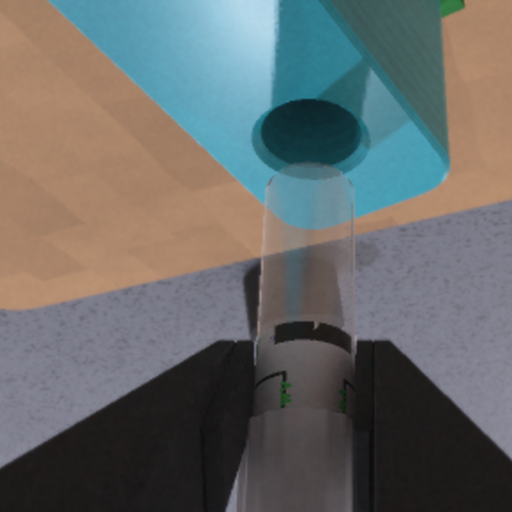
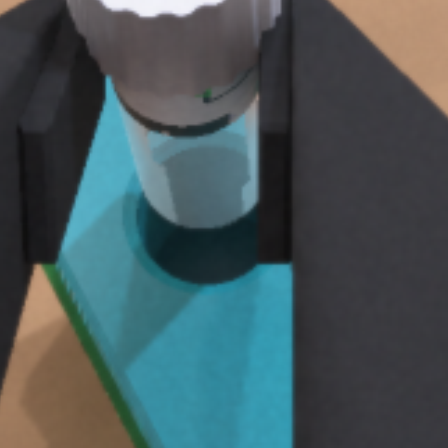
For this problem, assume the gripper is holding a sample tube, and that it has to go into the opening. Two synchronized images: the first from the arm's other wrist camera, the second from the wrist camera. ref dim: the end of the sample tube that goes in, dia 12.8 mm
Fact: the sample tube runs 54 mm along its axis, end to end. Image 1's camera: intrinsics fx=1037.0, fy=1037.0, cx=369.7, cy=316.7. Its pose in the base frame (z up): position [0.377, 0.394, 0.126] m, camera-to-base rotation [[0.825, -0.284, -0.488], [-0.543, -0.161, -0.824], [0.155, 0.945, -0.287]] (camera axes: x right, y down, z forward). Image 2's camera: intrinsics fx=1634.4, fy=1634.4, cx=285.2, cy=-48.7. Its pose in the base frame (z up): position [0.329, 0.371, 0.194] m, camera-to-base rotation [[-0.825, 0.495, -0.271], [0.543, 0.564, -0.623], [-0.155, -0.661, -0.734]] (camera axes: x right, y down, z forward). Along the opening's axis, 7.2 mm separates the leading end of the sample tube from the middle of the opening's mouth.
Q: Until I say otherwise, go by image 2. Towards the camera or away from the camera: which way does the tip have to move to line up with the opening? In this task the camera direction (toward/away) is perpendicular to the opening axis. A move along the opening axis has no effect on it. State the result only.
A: towards

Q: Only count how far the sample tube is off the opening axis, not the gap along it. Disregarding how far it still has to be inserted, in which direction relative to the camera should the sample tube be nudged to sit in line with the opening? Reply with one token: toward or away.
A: toward

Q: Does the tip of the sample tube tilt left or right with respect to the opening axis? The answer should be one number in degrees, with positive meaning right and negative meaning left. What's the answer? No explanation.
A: 0
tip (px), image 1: (310, 188)
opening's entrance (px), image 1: (311, 141)
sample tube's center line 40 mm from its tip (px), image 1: (303, 441)
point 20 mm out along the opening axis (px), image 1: (307, 252)
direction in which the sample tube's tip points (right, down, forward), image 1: [-0.01, -0.84, 0.54]
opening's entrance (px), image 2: (208, 210)
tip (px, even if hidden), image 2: (204, 168)
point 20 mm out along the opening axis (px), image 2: (197, 142)
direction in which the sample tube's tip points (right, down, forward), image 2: [0.01, 0.44, 0.90]
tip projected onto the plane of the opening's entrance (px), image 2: (208, 191)
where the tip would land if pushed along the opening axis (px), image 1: (311, 150)
